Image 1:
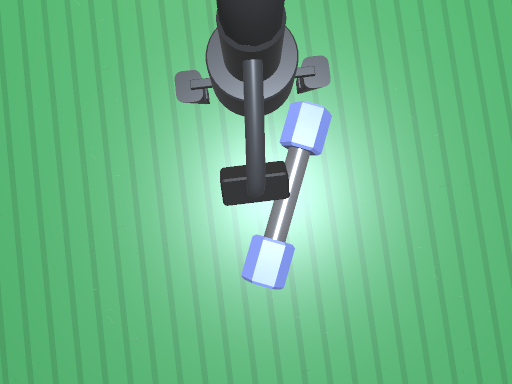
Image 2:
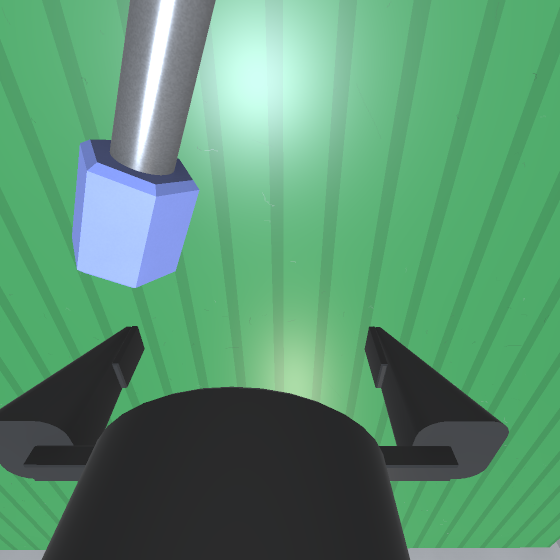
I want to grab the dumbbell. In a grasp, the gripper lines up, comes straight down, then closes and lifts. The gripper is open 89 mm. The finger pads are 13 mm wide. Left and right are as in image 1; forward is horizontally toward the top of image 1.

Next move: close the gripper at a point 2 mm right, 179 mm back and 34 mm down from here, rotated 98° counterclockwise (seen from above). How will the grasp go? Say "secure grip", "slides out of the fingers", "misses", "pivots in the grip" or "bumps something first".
slides out of the fingers
